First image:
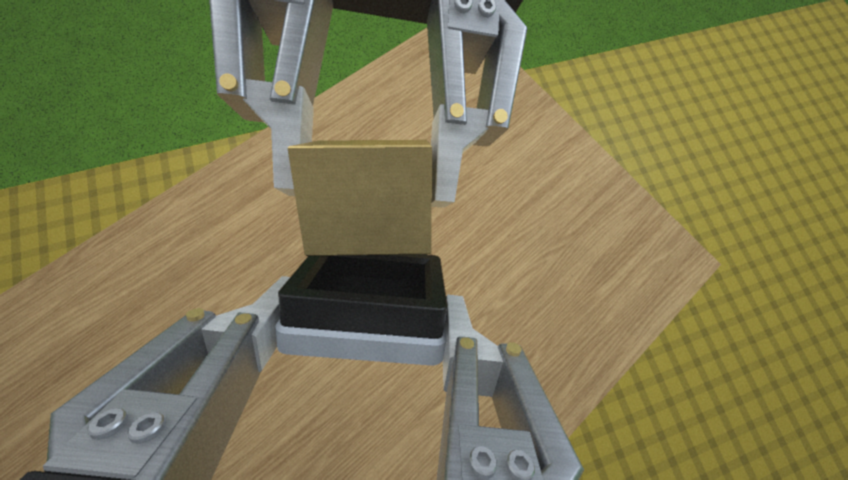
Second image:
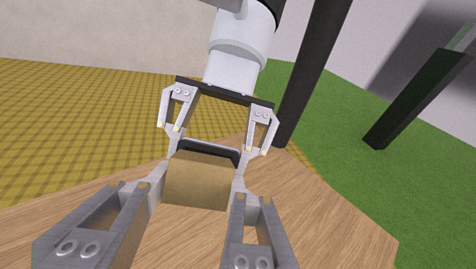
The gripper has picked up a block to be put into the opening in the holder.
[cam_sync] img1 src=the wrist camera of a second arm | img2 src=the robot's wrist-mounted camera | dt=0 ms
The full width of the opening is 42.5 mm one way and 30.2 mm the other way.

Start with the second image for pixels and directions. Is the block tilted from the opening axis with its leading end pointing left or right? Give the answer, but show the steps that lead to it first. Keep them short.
Leading end at (201, 170)
30 mm back along its center line: (199, 183)
If it were straight, that would be at (194, 182)
The difference has a component of 5.2 px right
At about 1.55 px/mm, that's 5.2 / 1.55 = 3.4 mm
Its rear end leans asin(3.4 / 30) = 7° that way, so its leading end points left
Answer: left

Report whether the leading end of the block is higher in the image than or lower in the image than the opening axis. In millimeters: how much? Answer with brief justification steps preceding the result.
Leading end at (201, 170), opening at (204, 169)
Gap along the axis ≈ 14.5 mm
Pushed straight in, it lands at (204, 167)
Its miss has a component of 2.8 px up in the image
Scale that way ≈ 1.09 px/mm
Offset = 2.8 / 1.09 = 2.6 mm
Answer: higher, 2.6 mm

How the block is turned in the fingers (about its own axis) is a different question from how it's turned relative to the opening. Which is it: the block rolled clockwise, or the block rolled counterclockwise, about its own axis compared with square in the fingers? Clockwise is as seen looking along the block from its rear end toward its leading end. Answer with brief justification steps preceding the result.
Across its leading end, its midline runs from (176, 166) to (225, 175)
Square in the fingers, that would run from (176, 168) to (225, 172)
So it's rolled about 5° clockwise
Answer: clockwise
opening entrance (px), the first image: (372, 271)
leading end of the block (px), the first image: (374, 239)
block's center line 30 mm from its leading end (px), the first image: (368, 156)
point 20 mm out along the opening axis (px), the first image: (375, 223)
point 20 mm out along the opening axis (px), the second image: (200, 175)
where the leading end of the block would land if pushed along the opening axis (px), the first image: (372, 274)

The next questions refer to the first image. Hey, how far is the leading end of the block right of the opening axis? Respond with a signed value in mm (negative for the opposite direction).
-0.1

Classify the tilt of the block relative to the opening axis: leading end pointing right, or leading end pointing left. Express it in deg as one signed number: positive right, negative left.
6

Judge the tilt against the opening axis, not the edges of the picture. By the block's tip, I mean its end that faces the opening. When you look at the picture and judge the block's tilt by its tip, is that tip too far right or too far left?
The tip is too far right.
